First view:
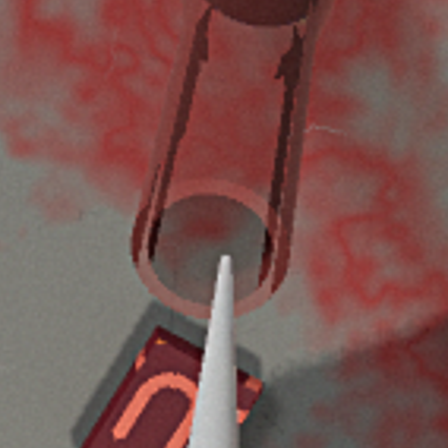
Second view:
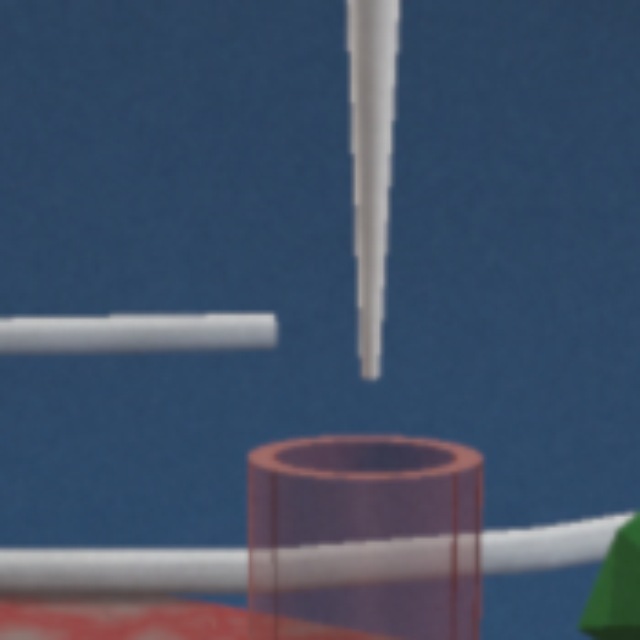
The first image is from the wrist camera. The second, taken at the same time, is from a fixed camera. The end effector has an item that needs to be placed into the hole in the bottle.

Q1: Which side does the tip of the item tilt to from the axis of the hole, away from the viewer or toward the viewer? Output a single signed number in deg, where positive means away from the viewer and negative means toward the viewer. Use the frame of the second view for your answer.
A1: 4
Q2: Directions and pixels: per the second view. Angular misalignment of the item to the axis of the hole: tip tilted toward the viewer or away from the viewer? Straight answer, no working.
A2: away
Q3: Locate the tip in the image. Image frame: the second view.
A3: [370, 376]
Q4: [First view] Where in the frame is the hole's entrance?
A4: [210, 250]
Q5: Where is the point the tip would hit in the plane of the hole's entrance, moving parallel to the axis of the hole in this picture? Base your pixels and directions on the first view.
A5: [231, 230]
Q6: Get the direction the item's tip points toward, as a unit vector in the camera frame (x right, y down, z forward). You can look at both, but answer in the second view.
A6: [-0.01, 0.90, 0.44]
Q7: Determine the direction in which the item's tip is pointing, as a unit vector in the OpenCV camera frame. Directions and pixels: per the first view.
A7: [0.00, -0.57, 0.82]
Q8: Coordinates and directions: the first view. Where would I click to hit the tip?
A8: [226, 260]
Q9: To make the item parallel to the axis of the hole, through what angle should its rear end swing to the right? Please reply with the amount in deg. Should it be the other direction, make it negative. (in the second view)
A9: 0
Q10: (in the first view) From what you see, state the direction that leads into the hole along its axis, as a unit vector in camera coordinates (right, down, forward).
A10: [0.06, -0.61, 0.79]
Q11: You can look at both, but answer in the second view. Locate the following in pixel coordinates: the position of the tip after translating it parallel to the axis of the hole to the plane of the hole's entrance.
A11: [369, 465]
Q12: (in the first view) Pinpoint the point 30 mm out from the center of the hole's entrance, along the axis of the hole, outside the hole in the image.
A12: [178, 425]
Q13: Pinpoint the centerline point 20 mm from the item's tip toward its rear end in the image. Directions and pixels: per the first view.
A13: [219, 366]
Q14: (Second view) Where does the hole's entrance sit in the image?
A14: [365, 456]
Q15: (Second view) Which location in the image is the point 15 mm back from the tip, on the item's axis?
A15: [372, 132]
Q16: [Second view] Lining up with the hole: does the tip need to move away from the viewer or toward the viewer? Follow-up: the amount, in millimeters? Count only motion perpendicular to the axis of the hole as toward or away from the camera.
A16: 2.9 mm away
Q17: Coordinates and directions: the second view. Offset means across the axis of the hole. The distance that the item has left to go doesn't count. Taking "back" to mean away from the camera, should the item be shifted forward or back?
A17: back
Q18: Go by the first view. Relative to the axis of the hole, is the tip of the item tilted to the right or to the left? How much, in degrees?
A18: 2° left
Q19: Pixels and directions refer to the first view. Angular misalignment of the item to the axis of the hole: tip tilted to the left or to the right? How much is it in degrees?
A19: 2° left
